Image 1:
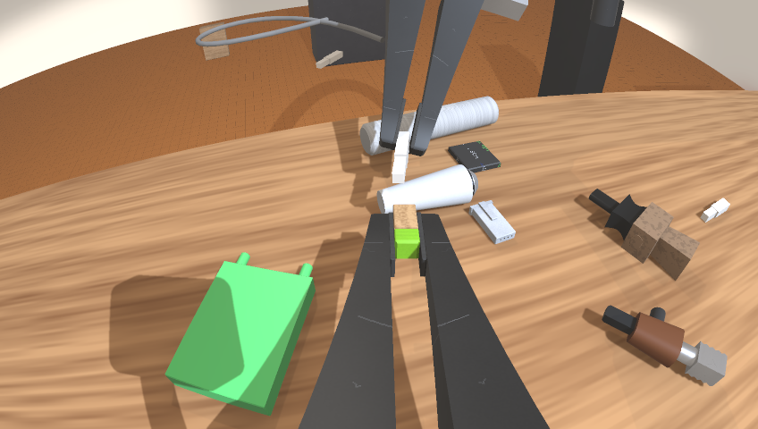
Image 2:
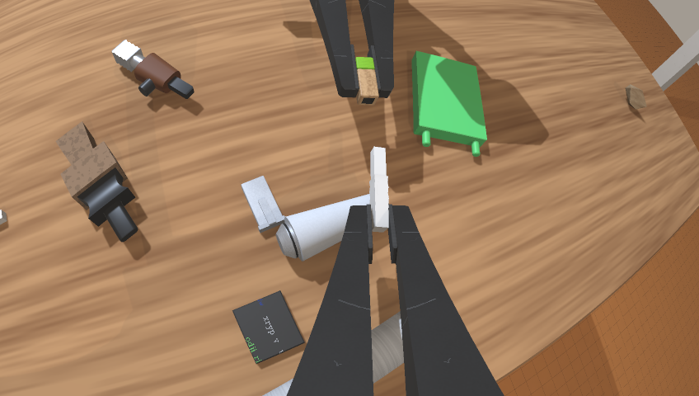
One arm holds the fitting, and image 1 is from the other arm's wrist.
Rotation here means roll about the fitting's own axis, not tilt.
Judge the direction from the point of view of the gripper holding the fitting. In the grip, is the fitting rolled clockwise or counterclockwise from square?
Clockwise
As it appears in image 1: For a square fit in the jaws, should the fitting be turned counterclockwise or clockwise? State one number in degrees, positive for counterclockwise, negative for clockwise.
-15
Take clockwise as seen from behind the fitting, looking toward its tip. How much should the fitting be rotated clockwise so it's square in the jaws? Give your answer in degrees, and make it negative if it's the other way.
-15
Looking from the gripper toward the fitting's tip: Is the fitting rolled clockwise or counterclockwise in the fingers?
Clockwise
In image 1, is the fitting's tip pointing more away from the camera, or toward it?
Toward
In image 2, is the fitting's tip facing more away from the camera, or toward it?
Away
